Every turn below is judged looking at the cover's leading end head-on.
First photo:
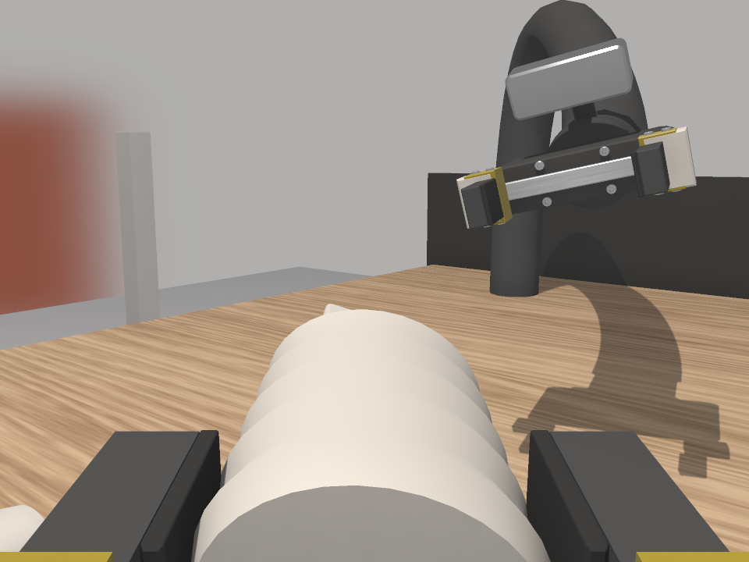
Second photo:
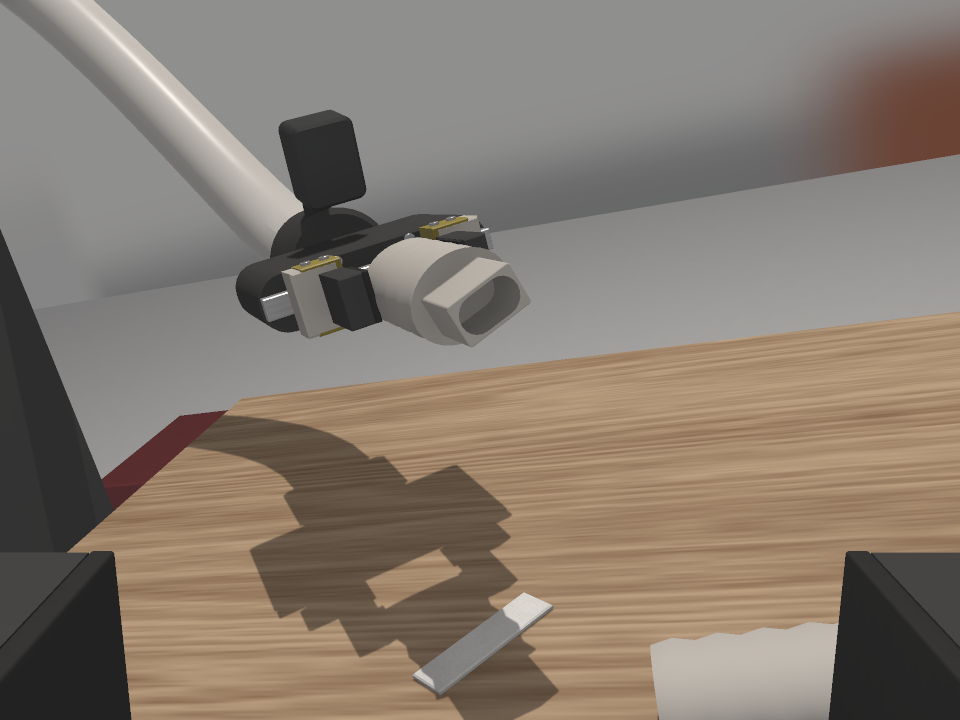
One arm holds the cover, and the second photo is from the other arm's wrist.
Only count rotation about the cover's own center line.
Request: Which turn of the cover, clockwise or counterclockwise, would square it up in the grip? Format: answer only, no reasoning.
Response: clockwise
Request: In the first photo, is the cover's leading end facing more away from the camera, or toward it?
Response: away
